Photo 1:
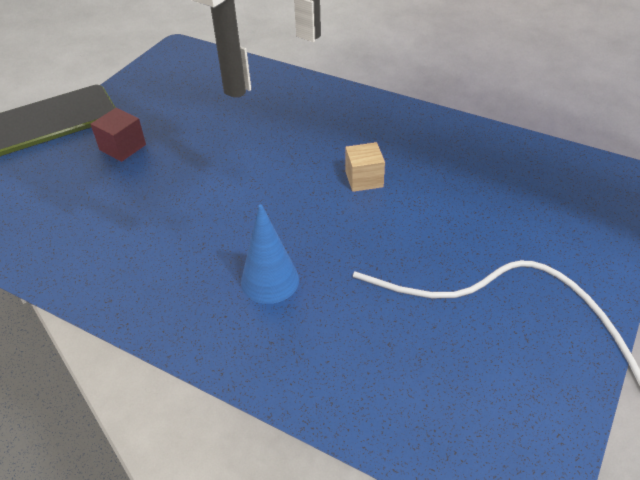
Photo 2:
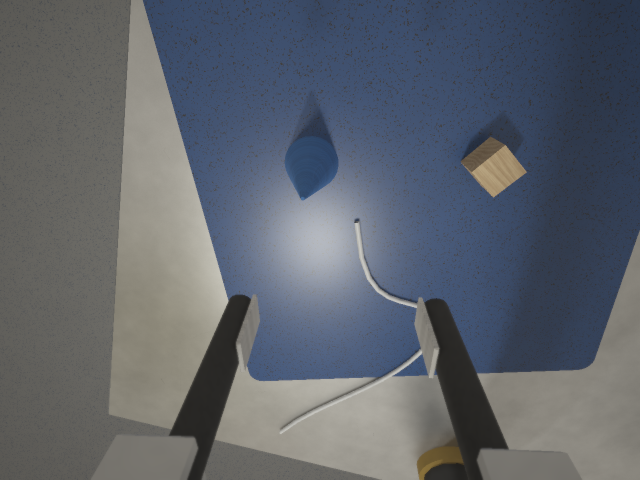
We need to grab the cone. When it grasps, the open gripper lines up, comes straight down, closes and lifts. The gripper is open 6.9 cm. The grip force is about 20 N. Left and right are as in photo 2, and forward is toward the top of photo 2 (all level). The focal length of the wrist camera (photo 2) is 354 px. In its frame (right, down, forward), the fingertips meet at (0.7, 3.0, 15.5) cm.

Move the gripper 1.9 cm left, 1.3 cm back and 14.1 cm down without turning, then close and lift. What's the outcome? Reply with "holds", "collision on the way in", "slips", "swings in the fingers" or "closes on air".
closes on air
